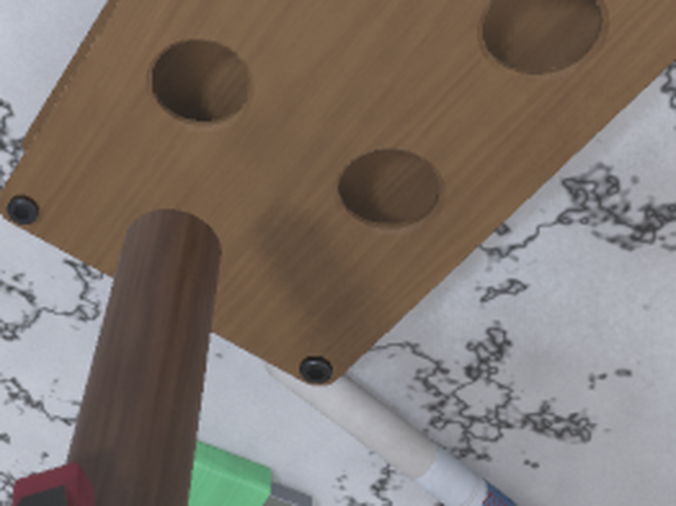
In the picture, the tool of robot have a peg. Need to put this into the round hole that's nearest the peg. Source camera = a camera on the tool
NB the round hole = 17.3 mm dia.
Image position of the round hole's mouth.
(199, 86)

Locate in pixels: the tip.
(174, 239)

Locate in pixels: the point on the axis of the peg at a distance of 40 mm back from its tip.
(128, 469)

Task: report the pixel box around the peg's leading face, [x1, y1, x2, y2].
[140, 212, 208, 265]

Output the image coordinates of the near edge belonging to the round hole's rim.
(207, 44)

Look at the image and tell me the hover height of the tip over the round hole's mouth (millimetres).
41.1 mm

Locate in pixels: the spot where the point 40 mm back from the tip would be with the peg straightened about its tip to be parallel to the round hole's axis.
(130, 470)

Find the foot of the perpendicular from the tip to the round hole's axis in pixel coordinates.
(170, 233)

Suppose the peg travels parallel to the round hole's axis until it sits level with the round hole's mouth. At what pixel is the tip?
(202, 91)

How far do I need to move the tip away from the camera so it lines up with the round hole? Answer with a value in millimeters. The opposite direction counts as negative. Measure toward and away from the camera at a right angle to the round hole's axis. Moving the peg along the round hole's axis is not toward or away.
-0.9

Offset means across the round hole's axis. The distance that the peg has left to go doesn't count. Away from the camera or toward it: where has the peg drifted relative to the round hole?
Away from it

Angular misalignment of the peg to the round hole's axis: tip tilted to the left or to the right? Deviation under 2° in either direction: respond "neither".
neither

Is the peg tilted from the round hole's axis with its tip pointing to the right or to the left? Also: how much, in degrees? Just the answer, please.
0°
